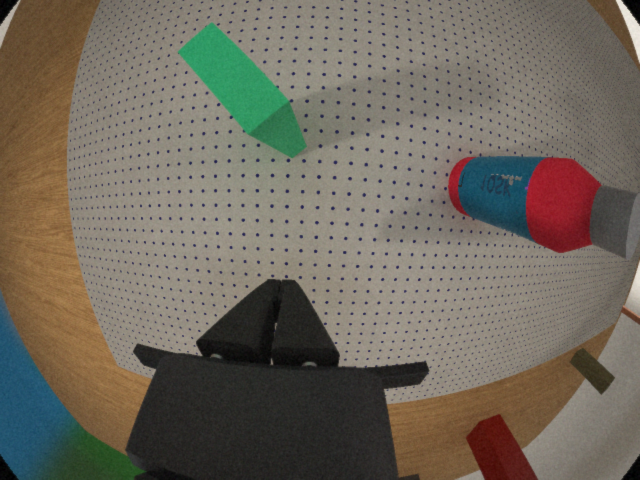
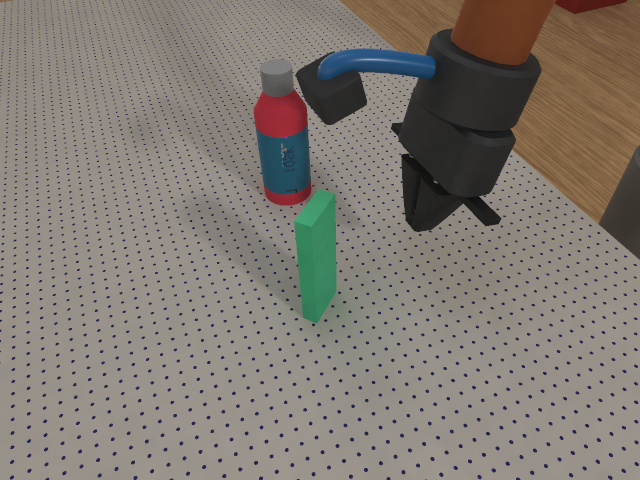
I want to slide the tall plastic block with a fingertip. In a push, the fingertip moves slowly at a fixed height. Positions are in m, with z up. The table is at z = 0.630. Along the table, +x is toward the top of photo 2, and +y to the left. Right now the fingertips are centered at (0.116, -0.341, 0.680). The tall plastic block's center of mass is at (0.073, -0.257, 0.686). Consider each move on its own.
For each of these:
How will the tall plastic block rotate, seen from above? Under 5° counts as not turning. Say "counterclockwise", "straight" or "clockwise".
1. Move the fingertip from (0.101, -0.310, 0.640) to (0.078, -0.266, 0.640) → counterclockwise
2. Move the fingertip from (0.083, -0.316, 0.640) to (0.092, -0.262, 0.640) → counterclockwise
